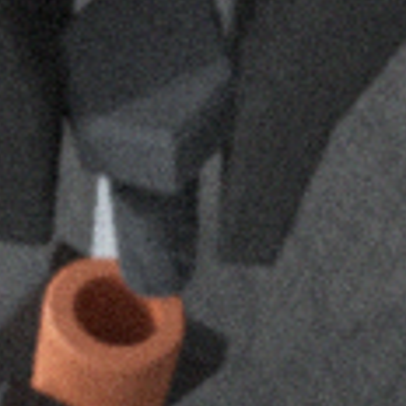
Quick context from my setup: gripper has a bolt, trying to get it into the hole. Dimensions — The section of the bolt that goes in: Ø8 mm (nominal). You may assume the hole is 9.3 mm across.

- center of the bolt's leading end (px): [158, 263]
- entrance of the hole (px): [116, 310]
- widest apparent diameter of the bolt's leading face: 77 px
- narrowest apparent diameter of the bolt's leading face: 72 px
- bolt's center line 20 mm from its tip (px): [152, 170]
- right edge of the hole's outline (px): [160, 321]
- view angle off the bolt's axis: 23°
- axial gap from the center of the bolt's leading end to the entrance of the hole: 8 mm
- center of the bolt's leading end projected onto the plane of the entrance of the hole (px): [144, 315]
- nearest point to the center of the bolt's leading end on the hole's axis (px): [128, 258]
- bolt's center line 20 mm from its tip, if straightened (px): [196, 114]
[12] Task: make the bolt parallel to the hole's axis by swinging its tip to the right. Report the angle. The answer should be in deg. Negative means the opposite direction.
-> -7
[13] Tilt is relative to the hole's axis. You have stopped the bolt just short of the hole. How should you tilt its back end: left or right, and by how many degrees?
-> Right, 7°
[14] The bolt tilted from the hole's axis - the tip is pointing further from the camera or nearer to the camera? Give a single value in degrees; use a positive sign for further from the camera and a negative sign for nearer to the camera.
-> 19
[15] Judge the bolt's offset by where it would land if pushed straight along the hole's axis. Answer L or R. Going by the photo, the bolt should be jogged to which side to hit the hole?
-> L
